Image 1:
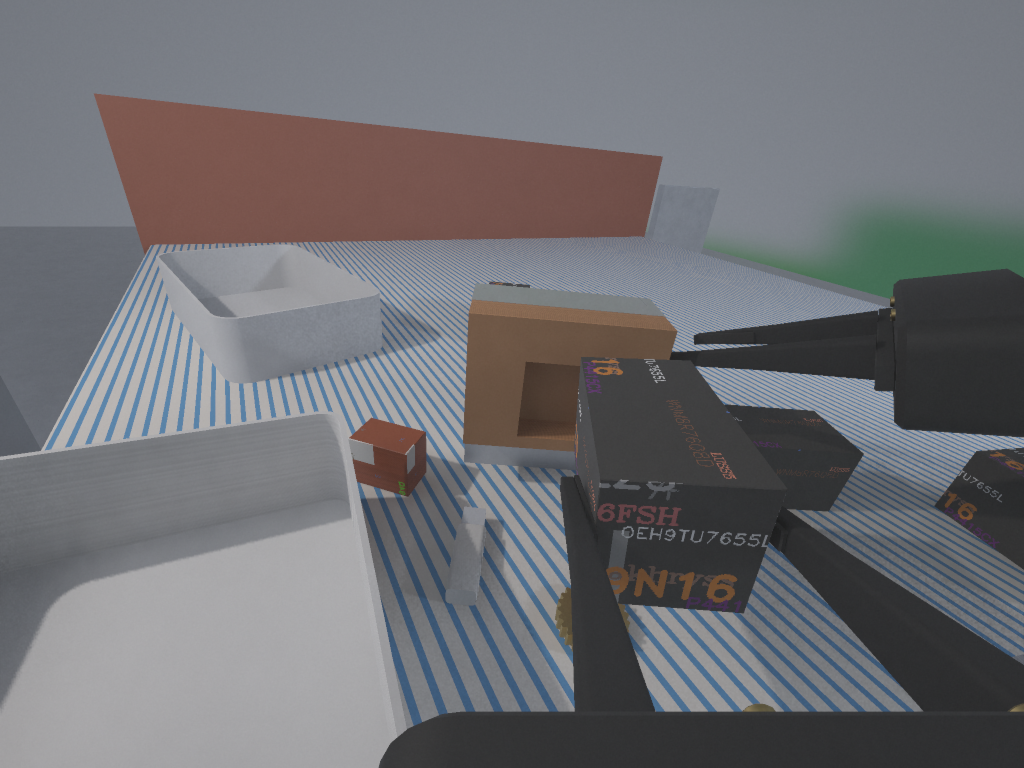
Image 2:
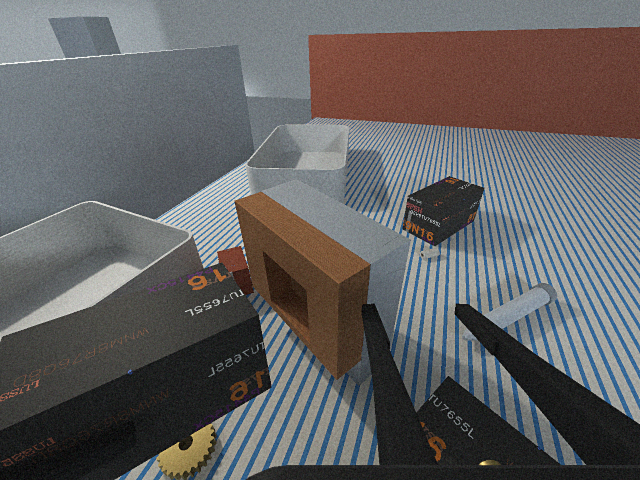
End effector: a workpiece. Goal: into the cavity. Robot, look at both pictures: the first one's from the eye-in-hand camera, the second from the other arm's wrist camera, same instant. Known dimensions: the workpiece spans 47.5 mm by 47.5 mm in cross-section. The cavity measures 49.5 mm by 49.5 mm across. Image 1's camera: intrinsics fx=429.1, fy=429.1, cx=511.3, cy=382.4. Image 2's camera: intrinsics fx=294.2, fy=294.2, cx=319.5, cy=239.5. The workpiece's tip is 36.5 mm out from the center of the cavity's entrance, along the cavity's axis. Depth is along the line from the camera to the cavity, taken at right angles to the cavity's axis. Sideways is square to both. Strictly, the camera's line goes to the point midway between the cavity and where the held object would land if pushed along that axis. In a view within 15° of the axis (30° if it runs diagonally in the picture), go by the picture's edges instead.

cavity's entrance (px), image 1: x=564, y=404
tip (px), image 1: x=628, y=405
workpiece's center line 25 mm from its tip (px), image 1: x=638, y=434
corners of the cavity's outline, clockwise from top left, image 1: x=525, y=361, x=616, y=369, x=599, y=442, x=516, y=436
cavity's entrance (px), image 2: x=285, y=296
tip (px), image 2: x=246, y=322
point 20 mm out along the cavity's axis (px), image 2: x=259, y=311
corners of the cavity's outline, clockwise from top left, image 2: x=262, y=249, x=306, y=290, x=310, y=343, x=271, y=301
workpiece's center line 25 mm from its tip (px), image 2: x=195, y=345
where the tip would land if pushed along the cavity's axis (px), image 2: x=304, y=288
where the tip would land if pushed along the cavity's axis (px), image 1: x=612, y=369
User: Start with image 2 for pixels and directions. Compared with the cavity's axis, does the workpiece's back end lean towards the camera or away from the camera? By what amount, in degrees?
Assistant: 1 deg away
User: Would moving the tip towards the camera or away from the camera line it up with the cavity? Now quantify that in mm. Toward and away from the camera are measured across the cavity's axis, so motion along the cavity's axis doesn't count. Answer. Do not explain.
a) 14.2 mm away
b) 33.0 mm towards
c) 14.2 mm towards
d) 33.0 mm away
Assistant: d
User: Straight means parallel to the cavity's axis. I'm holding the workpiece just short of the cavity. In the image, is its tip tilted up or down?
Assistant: Down
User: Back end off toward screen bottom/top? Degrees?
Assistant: Toward screen top, 6°
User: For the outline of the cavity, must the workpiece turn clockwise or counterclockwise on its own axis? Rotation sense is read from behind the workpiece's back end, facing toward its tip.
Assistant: clockwise
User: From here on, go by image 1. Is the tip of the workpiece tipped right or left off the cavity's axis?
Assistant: right
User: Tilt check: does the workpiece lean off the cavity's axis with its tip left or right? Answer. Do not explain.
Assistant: right
